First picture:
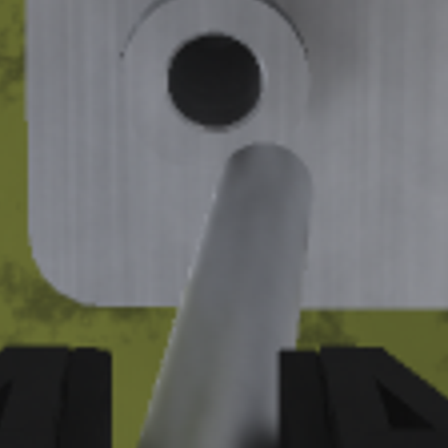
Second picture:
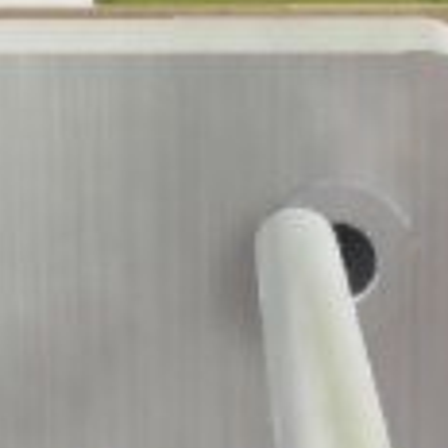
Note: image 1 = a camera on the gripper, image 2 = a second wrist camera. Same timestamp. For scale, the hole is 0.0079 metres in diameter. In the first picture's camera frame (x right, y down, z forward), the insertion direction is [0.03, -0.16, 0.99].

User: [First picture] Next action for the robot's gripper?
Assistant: Swing the held cylinder's back end 5.0 degrees right and 3.9 degrees farther from the camera, pivoting on its tip. Shift the held cylinder 3.3 mm left and 5.2 mm closer to the camera. Then push it straight in.

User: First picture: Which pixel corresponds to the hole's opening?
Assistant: (214, 82)

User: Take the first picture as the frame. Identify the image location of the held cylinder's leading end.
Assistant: (264, 191)

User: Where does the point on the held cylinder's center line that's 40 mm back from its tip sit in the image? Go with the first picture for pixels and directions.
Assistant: (225, 380)

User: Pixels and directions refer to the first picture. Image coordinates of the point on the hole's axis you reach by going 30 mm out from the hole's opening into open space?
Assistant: (219, 205)

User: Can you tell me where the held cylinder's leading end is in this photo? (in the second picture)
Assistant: (295, 247)

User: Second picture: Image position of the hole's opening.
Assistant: (337, 263)

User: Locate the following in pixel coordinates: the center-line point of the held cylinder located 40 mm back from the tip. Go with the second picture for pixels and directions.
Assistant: (329, 431)

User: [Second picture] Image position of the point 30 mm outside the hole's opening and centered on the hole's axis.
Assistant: (333, 360)

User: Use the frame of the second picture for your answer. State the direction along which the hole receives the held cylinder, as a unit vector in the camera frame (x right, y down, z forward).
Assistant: [0.03, -0.15, 0.99]

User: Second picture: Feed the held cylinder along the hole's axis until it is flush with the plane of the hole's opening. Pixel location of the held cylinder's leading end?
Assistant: (299, 214)

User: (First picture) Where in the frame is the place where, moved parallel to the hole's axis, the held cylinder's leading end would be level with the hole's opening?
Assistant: (259, 140)
